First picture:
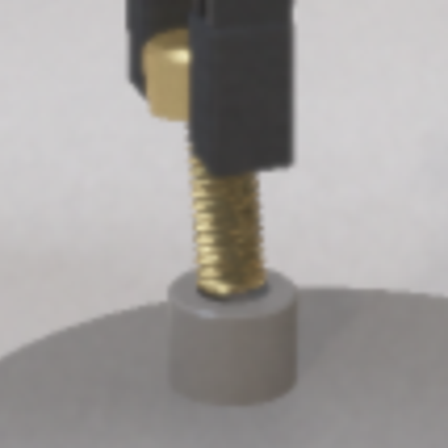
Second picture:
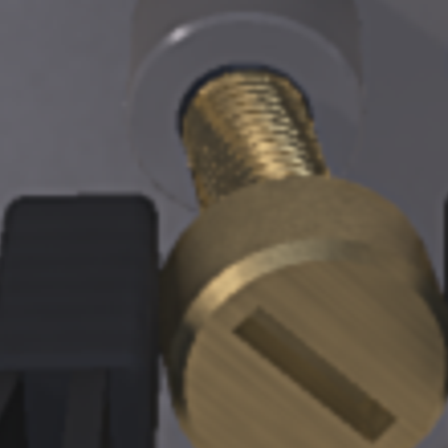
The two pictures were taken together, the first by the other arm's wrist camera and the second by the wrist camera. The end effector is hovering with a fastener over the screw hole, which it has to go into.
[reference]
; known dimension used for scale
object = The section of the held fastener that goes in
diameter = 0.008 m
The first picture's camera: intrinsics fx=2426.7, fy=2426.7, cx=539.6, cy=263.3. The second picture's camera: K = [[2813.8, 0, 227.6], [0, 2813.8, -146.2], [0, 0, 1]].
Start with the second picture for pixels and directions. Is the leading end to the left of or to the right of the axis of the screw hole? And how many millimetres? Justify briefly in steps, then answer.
Leading end at (245, 125), screw hole at (245, 121)
Gap along the axis ≈ 0.7 mm
Pushed straight in, it lands at (245, 120)
Its miss has a component of 0.8 px to the right
Scale that way ≈ 16.47 px/mm
Offset = 0.8 / 16.47 = 0.0 mm
Answer: 0.0 mm

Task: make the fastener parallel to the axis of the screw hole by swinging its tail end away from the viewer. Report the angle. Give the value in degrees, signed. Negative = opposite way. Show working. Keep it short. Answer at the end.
If it were straight, the fastener would be seen about 30° from end-on
It's seen about 28° from end-on
Its tail end leans 30 - 28 = 2° toward the viewer, so its leading end points away from the viewer
Answer: 2

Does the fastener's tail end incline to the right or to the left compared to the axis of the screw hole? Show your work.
Leading end at (245, 125)
20 mm back along its center line: (293, 295)
If it were straight, that would be at (244, 311)
The difference has a component of 49.3 px to the right
At about 18.52 px/mm, that's 49.3 / 18.52 = 2.7 mm
Its tail end leans asin(2.7 / 20) = 8° that way, so its leading end points to the left
Answer: Right

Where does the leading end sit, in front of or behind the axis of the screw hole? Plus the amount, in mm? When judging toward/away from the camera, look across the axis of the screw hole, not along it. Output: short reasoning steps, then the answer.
The second picture: leading end at (245, 125), screw hole at (245, 121)
The first picture: leading end at (232, 282), screw hole at (233, 288)
Let g be the gap along the axis, d the offset away from the second picture's camera, and s the offset to the right in the second picture
s ≈ 0.0 mm
In the second picture it looks 0.2 mm out along the axis: 0.5 g + 0.87 d = 0.2
In the first picture it looks 0.6 mm out along the axis: 0.91 g + 0.11 d + 0.39 s = 0.6
Solving: g = 0.7 mm, d = -0.2 mm
Answer: In front, 0.2 mm
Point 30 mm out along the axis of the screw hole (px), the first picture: (235, 34)
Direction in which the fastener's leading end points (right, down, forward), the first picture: [0.04, 0.95, 0.30]
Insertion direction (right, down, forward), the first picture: [-0.06, 0.92, 0.40]
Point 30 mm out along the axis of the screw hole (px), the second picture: (242, 416)
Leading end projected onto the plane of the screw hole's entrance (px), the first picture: (232, 288)
